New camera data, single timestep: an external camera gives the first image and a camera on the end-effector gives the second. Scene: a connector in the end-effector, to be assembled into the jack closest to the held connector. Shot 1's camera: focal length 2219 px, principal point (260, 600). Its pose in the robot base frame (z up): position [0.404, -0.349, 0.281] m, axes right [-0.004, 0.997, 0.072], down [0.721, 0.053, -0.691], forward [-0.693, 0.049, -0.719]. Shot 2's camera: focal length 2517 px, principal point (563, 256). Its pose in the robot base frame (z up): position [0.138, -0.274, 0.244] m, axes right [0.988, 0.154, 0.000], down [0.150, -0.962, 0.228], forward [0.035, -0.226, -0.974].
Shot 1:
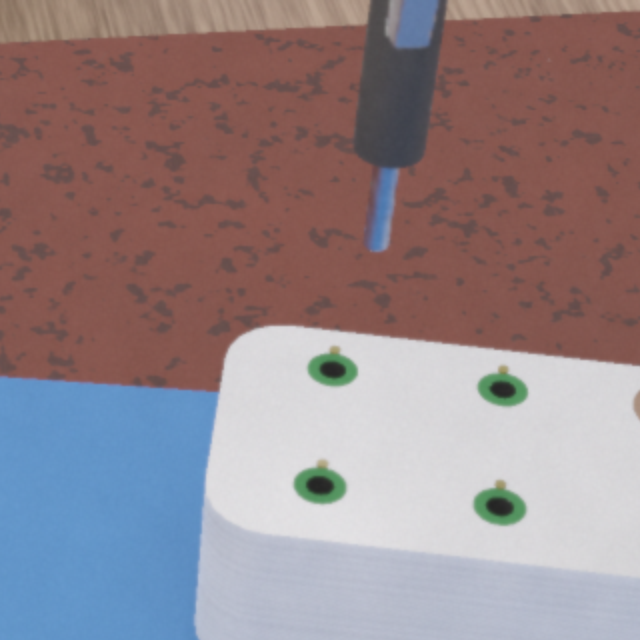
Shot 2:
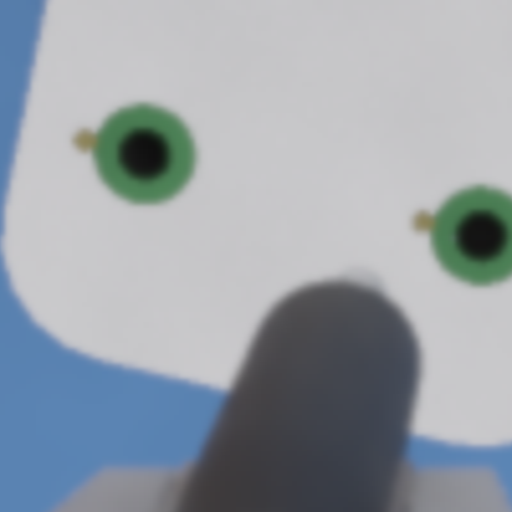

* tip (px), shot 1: (375, 246)
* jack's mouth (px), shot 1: (320, 485)
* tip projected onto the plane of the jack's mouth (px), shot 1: (346, 455)
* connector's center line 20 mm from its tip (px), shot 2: (333, 372)
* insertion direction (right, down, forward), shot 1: [-0.07, 0.69, 0.72]
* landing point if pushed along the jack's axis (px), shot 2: (399, 170)
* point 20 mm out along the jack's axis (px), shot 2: (473, 292)
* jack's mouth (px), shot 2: (481, 235)
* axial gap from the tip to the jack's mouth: 43.1 mm
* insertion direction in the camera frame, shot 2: [0.00, -0.23, 0.97]
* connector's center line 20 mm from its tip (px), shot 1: (390, 135)
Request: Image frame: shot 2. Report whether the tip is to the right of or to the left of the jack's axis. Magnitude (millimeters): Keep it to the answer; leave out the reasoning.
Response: 7.0 mm left
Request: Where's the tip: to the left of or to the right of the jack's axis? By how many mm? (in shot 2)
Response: 7.0 mm left
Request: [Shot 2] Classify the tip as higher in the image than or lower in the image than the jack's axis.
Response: higher
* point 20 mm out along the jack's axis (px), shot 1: (331, 393)
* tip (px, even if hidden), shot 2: (359, 292)
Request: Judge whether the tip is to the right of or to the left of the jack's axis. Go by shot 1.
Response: right
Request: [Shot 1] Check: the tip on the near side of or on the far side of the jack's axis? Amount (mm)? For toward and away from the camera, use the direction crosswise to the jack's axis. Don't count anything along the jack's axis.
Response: 8.3 mm to the far side
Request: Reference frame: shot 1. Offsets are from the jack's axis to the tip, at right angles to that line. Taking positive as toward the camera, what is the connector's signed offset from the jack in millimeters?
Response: -8.3 mm
